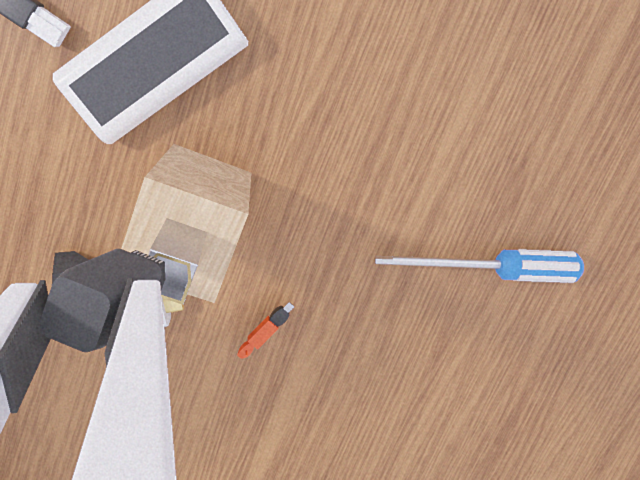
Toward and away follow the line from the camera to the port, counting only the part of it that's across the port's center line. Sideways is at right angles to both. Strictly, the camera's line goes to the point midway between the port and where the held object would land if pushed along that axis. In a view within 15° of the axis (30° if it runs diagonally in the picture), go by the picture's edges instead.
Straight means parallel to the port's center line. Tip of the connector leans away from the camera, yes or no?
Yes

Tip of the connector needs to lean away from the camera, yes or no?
No

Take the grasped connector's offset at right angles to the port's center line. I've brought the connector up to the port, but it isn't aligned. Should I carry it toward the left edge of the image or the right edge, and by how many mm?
The right edge, 7 mm

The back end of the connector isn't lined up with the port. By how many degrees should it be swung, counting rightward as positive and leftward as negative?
+12.5°

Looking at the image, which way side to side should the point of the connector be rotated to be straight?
Left

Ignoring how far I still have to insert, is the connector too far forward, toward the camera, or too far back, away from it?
It's too far forward.

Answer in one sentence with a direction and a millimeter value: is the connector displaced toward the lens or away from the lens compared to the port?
It is displaced 4 mm toward the lens.
